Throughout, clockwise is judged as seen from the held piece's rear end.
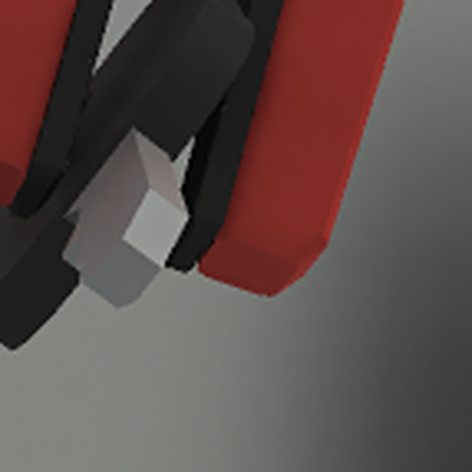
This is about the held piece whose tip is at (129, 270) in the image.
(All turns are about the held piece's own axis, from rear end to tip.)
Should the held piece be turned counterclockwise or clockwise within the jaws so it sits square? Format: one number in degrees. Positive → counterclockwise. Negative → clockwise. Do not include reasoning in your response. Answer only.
-18.5
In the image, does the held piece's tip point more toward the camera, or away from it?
toward
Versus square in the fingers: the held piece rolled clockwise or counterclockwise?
counterclockwise
